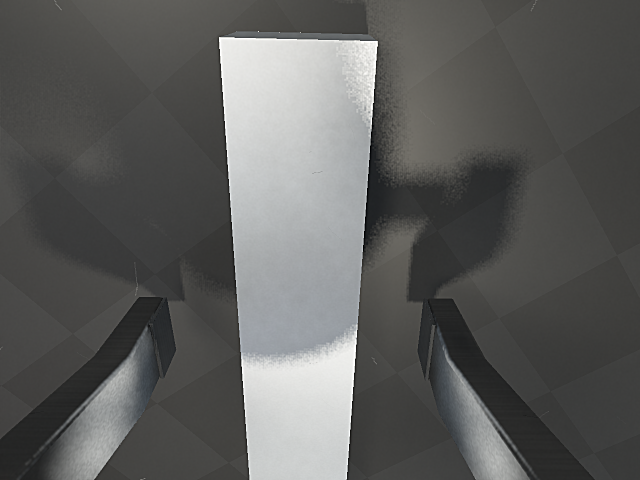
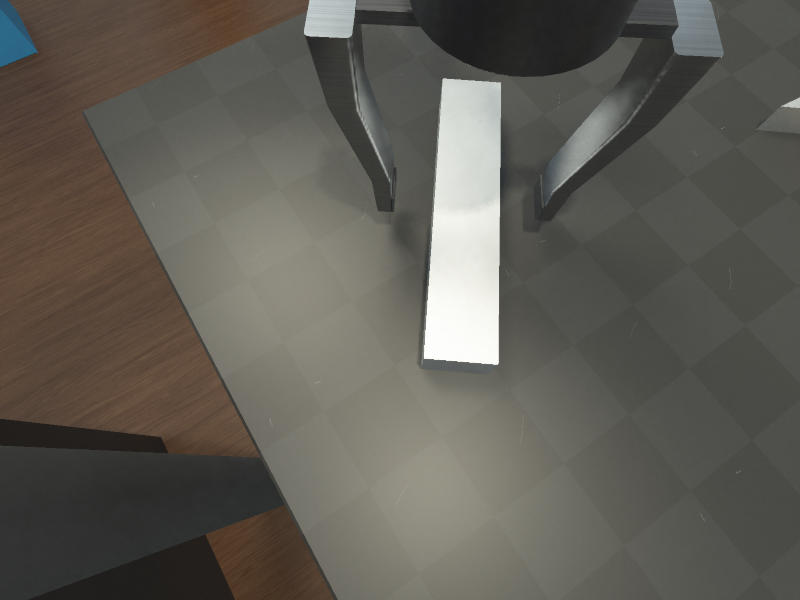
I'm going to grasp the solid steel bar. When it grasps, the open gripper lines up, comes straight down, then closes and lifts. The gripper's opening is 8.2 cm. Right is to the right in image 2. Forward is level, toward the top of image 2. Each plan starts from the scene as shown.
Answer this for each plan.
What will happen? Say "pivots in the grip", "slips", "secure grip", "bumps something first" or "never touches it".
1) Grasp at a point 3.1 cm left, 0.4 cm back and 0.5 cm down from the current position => bumps something first
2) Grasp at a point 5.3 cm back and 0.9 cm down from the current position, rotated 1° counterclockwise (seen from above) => pivots in the grip
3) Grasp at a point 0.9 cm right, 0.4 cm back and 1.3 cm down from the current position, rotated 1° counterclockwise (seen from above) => secure grip
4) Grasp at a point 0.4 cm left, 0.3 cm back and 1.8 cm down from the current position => secure grip
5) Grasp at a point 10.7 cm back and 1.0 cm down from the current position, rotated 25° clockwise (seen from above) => slips
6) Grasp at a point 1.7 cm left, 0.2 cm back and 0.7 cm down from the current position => secure grip
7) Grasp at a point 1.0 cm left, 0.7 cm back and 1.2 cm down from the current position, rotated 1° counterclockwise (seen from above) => secure grip
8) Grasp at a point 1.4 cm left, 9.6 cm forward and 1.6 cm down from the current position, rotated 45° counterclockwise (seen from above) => slips
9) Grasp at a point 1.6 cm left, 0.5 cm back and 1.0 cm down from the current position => secure grip
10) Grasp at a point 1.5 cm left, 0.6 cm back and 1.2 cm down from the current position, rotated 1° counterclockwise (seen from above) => secure grip
